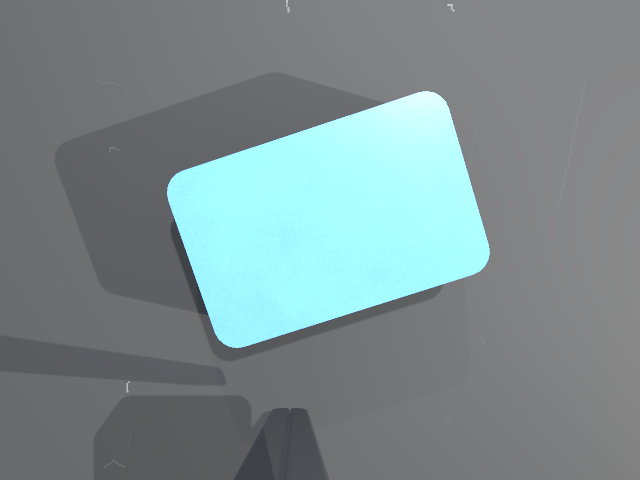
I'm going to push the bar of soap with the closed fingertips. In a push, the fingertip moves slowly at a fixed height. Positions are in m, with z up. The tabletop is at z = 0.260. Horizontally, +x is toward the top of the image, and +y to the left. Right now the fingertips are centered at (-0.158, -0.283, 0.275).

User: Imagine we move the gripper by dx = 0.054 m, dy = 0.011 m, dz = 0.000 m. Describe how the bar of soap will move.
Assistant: It slides, and turns clockwise by about 30° (seen from above).

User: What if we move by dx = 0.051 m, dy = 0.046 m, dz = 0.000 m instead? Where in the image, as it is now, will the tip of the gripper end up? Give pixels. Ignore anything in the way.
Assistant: (135, 247)

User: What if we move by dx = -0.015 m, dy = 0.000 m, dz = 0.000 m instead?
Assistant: (291, 462)

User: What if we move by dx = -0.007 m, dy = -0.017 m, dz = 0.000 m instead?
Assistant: (346, 436)

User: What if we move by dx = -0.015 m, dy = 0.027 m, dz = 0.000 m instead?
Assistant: (204, 460)

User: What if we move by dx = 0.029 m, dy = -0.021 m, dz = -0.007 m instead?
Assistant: (358, 316)
